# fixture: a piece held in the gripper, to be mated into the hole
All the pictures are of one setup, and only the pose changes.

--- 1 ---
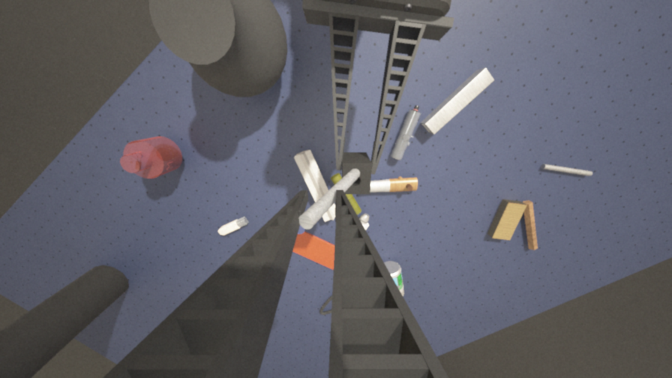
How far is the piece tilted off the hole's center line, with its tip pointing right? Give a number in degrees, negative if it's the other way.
21
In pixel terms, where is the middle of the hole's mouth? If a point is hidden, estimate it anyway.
(355,181)
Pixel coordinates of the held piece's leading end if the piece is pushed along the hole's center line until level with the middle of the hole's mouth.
(355,172)

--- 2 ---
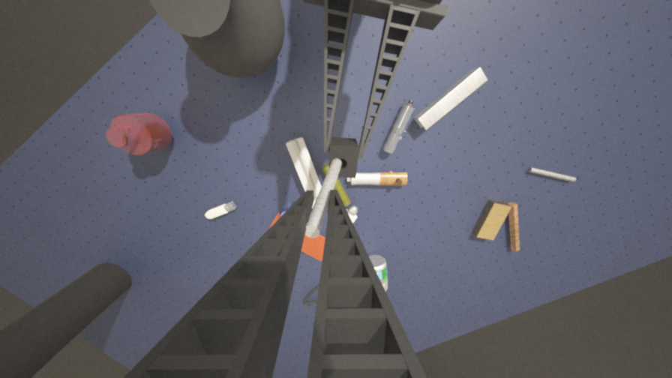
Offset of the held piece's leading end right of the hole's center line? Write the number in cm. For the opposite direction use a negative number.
-0.36
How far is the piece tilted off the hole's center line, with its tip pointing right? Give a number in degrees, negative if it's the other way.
8
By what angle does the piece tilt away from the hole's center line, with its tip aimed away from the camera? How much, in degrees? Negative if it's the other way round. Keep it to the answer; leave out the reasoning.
-10
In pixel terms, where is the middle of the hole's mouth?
(341,164)
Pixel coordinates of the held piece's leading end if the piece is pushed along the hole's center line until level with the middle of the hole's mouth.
(336,161)

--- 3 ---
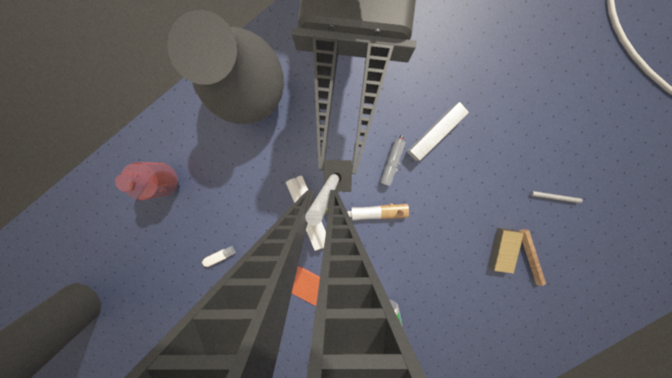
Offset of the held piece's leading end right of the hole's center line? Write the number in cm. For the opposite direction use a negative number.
-0.16
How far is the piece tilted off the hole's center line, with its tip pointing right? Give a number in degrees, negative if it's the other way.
5
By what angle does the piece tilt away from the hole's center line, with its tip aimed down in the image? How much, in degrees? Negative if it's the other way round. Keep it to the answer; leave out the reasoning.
-8
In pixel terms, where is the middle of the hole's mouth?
(336,178)
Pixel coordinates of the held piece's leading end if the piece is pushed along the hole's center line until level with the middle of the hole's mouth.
(334,178)

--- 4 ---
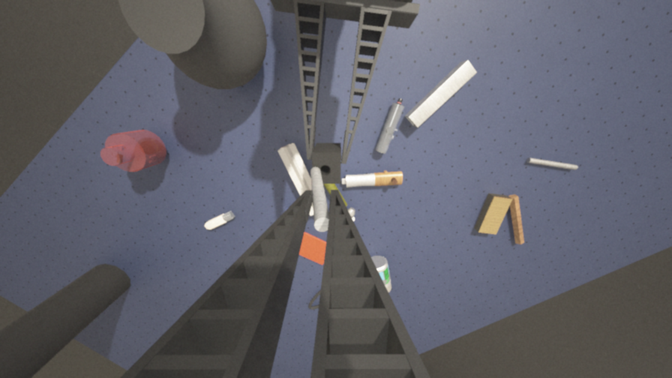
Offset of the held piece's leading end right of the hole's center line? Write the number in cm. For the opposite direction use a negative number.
-0.67
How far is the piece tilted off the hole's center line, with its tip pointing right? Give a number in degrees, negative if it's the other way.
-8
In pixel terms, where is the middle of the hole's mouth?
(325,170)
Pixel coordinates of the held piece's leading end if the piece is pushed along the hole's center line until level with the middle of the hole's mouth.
(315,171)

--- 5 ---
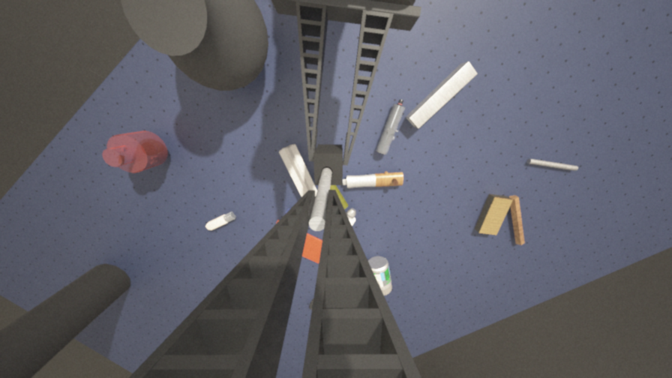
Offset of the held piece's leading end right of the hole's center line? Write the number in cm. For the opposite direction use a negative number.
0.00
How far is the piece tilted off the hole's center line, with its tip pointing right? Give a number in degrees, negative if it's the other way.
0
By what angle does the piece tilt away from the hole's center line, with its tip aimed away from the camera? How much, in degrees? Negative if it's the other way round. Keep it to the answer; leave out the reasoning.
0
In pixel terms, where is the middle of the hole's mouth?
(326,172)
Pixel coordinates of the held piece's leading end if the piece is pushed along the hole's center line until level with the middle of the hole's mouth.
(326,172)

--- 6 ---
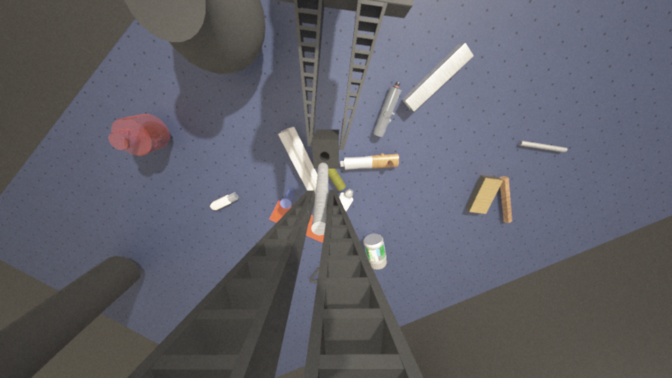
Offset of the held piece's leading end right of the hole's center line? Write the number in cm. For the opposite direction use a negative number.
0.03
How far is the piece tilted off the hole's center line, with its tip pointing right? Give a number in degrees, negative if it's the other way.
-3
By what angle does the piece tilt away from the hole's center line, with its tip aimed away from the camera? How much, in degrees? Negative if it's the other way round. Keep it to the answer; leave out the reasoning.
1
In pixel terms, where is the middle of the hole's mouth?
(324,156)
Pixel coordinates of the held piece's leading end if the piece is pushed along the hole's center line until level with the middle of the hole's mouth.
(324,158)

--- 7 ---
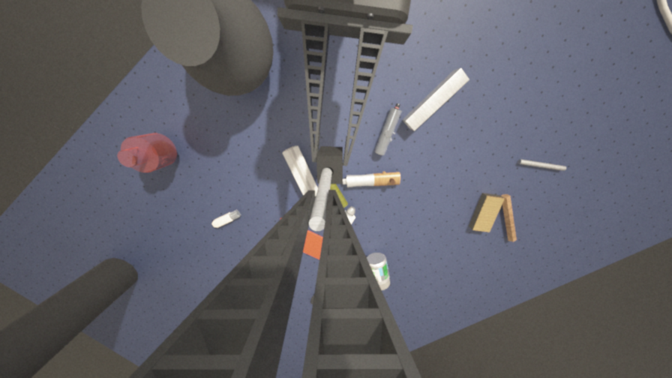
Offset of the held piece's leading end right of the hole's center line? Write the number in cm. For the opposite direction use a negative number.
-0.12
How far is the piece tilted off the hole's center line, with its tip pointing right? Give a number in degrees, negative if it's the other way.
0
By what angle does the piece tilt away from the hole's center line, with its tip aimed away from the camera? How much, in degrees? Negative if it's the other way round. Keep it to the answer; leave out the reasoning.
0
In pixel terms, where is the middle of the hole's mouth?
(328,172)
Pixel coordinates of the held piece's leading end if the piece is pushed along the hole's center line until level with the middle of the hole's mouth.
(328,165)

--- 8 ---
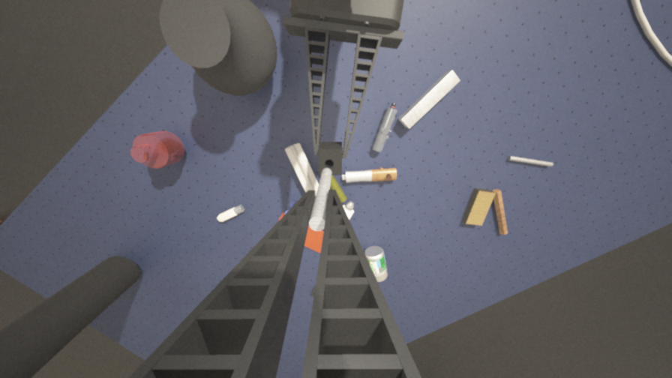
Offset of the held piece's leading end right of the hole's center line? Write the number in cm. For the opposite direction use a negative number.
-0.01
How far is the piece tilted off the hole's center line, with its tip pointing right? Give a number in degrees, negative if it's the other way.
0
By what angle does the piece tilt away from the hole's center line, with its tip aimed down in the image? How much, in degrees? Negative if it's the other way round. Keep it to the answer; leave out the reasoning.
0
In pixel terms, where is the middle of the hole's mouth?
(329,164)
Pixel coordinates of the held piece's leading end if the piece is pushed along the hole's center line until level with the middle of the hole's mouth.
(329,159)
